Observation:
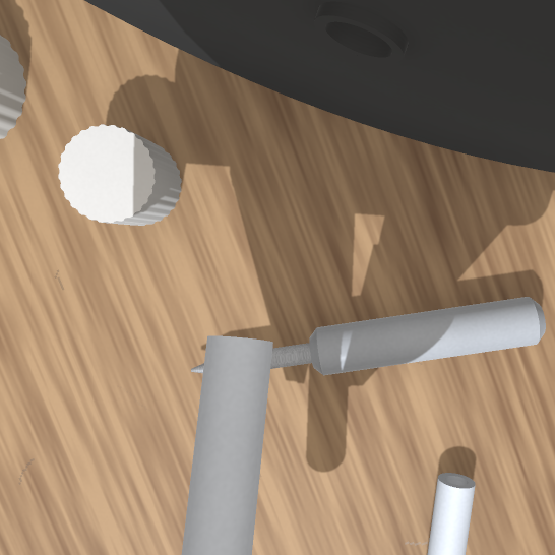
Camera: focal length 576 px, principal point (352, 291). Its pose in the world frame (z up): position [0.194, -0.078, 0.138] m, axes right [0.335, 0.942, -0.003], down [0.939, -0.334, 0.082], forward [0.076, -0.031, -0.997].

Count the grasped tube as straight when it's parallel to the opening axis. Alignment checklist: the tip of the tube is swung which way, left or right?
left
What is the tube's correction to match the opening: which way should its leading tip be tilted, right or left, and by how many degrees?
Right, 13 degrees
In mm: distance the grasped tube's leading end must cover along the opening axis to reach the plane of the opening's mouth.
42.5 mm
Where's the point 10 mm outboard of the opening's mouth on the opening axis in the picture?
(333, 114)
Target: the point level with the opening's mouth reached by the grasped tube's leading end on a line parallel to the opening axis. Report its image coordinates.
(345, 38)
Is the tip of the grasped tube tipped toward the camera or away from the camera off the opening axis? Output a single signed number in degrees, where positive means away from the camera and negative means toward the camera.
+16
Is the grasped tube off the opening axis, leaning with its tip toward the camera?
no
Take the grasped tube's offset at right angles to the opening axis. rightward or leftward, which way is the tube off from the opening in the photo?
leftward
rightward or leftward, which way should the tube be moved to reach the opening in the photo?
rightward
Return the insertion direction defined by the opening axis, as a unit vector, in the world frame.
[-0.77, 0.63, 0.00]
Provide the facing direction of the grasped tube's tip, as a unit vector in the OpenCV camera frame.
[0.08, -0.98, 0.16]
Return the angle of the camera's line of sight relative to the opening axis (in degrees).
72°
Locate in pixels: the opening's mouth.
(358, 40)
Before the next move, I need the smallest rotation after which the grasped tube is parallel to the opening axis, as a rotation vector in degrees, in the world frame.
[9, 11, -15]
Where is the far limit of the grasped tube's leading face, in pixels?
(242, 341)
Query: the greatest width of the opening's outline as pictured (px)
72 px
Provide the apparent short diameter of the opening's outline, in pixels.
24 px
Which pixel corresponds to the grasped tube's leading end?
(240, 339)
